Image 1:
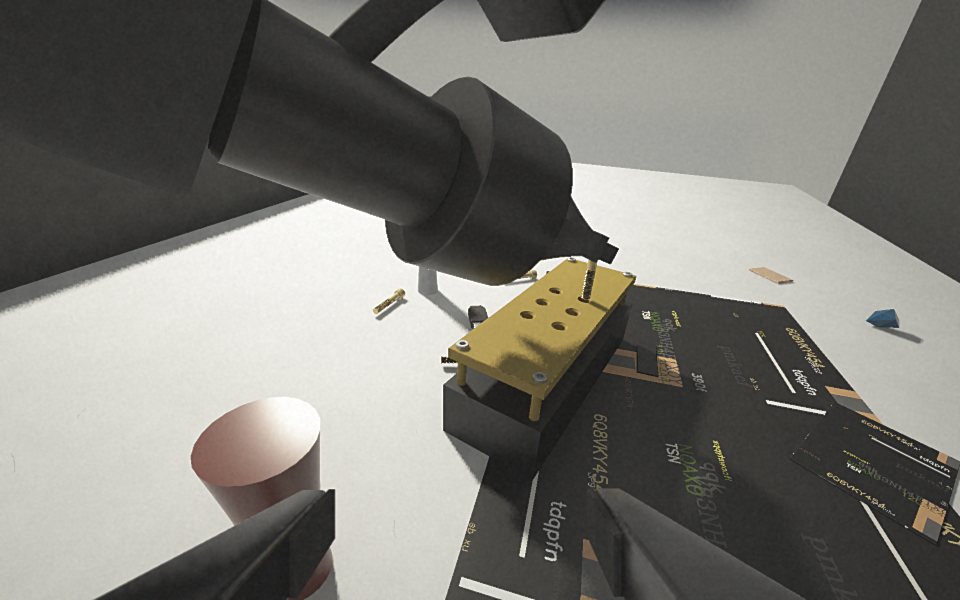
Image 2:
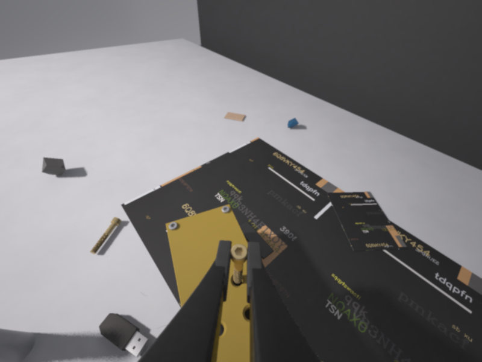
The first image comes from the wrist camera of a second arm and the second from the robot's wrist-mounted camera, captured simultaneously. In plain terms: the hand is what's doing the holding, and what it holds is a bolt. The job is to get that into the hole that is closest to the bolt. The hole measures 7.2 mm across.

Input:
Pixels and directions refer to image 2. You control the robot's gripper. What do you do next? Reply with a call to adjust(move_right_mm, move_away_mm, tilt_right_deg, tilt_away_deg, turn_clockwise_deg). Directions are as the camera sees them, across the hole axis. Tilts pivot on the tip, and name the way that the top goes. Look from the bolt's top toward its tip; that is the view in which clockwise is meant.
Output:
adjust(0.0, -0.3, 0, 0, 0)
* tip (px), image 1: (585, 297)
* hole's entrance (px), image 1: (585, 299)
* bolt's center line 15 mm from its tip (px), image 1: (589, 277)
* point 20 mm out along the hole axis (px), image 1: (590, 271)
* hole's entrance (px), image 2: (237, 280)
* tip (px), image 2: (237, 278)
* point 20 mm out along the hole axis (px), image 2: (238, 268)
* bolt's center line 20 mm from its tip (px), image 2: (238, 267)
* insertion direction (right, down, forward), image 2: [-0.03, 0.70, 0.71]
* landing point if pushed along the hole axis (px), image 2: (237, 279)
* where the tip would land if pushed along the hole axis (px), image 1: (585, 299)
